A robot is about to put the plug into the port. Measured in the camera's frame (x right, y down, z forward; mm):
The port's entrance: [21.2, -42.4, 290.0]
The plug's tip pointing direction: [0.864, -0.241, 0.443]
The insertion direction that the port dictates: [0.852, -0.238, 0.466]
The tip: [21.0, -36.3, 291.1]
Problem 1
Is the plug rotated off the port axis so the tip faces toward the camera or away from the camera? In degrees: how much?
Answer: toward, 1.5 deg
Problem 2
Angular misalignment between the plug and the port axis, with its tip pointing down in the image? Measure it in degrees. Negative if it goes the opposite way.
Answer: -0.2
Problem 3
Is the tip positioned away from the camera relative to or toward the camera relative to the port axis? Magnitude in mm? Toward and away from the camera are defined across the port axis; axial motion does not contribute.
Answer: away, 1.0 mm
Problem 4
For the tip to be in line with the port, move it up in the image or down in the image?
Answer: up
